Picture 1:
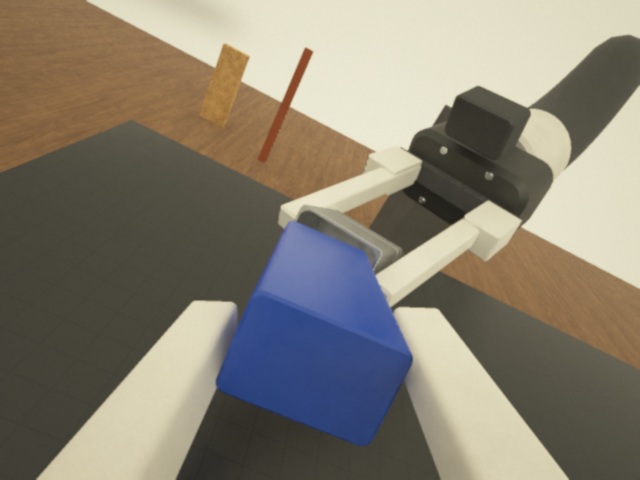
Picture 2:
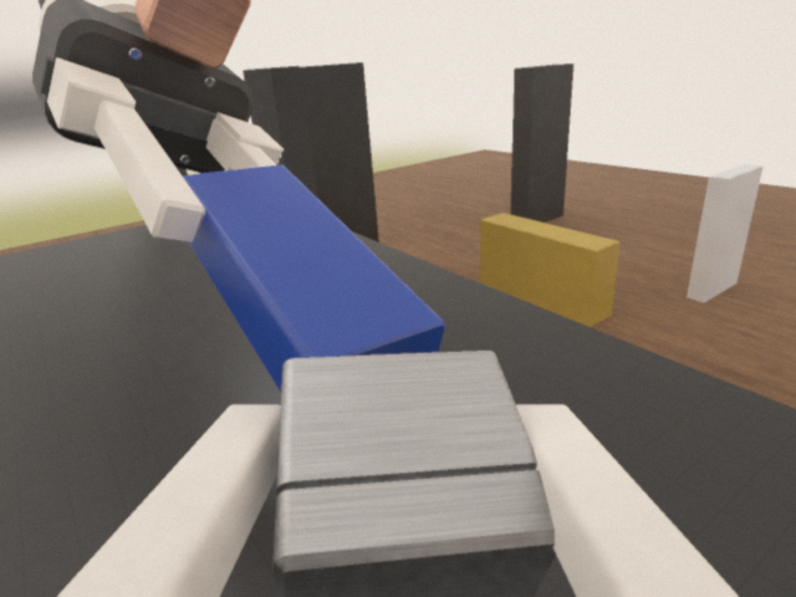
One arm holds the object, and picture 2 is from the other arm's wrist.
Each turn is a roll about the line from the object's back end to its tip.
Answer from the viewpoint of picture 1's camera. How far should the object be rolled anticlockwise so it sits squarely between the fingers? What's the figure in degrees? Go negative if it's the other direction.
22

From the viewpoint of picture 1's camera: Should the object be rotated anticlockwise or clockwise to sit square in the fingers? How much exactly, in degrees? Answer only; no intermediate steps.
Anticlockwise, 22 degrees

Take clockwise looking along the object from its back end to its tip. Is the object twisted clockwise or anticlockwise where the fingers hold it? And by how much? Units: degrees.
Clockwise, 22 degrees

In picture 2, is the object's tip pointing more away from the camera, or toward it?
Toward

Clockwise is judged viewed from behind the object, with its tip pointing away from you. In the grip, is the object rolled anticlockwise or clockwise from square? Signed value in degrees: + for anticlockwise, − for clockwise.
-22
